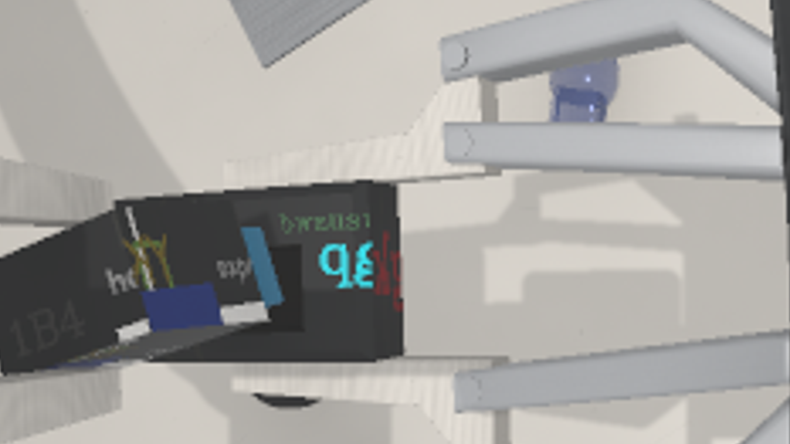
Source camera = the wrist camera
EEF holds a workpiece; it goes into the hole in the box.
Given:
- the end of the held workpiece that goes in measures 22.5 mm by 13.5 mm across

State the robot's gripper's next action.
Roll the workpiece 15° clockwise, as seen from its rear end. Move the workpiece 1 mm down in the image and 1 mm towards the camera. Then push it straight in.
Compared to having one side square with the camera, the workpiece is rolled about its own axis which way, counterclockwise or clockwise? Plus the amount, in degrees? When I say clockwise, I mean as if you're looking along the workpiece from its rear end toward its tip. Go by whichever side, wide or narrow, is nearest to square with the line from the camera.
Counterclockwise, 13°
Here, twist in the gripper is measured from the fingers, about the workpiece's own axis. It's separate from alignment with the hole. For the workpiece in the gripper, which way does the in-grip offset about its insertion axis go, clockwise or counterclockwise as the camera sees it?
counterclockwise
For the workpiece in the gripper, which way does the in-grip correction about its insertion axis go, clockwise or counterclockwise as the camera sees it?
clockwise
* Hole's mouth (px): (239, 290)
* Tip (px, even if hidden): (220, 283)
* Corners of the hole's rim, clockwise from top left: (180, 252), (298, 245), (302, 330), (183, 332)
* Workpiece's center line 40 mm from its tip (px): (93, 295)
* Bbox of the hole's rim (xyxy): [180, 245, 302, 332]
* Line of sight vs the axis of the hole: 26°
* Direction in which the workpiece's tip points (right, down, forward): [0.47, -0.06, 0.88]
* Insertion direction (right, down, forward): [0.46, -0.04, 0.89]
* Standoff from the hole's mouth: 5 mm
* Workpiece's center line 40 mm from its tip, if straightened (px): (96, 288)
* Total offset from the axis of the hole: 2 mm
